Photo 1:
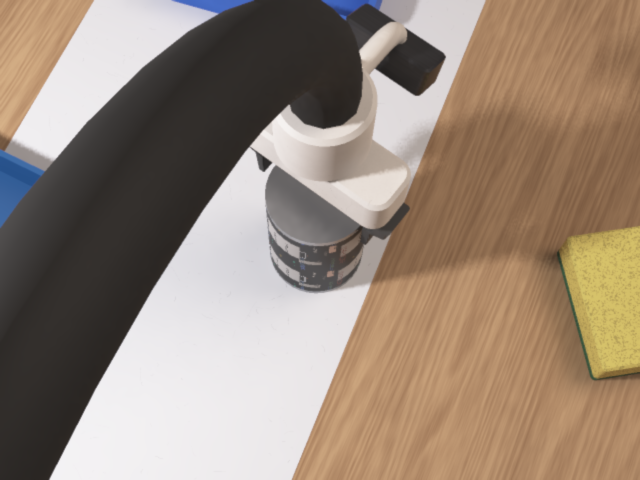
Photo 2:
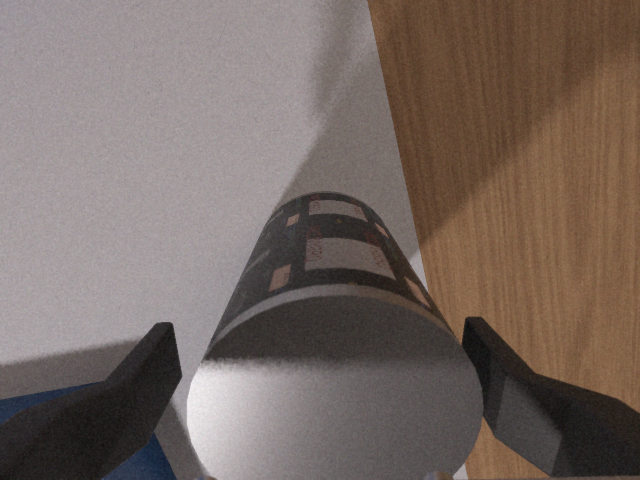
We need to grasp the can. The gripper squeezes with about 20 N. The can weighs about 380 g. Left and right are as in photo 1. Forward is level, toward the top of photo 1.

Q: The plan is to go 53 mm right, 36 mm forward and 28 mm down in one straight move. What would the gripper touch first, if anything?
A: Nothing
